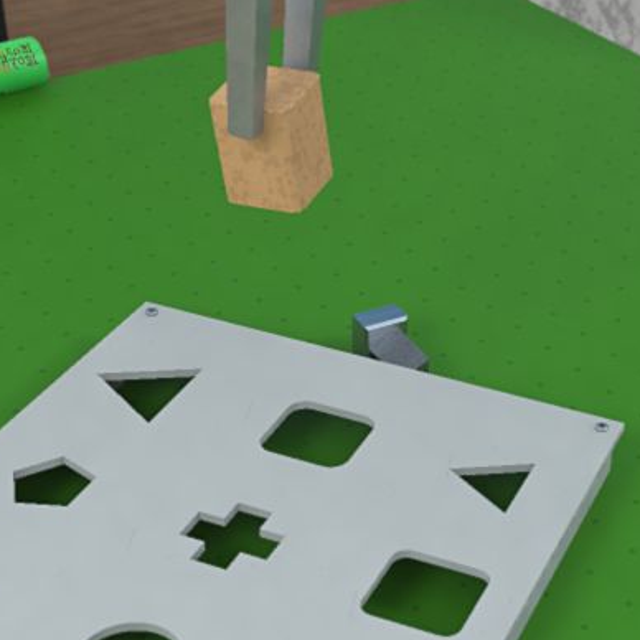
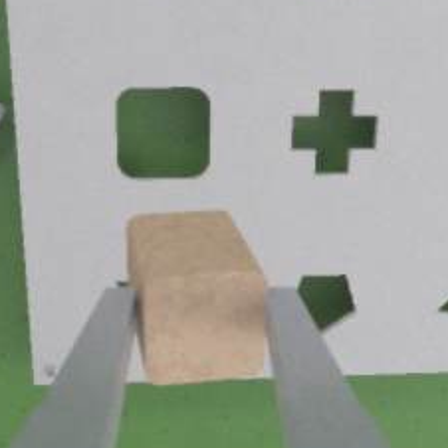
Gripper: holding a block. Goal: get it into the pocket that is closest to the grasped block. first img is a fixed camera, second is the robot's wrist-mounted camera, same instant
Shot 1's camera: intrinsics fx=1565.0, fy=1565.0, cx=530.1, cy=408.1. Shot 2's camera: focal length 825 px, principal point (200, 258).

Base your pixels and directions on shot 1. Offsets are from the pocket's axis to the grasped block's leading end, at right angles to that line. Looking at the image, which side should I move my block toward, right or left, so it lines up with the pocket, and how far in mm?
Right, 8 mm
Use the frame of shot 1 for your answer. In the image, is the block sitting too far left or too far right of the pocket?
Left
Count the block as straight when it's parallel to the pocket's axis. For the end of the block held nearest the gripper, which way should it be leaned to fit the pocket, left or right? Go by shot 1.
right
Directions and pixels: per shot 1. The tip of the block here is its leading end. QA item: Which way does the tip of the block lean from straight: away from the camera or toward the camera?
The tip leans 3° away from the camera.
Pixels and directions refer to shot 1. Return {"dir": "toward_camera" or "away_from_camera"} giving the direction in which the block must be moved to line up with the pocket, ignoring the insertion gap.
{"dir": "toward_camera"}
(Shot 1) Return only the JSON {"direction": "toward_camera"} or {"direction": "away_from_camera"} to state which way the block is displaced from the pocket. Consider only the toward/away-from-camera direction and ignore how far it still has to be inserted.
{"direction": "away_from_camera"}
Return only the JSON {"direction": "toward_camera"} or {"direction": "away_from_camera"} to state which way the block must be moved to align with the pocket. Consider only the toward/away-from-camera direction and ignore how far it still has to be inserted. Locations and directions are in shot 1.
{"direction": "toward_camera"}
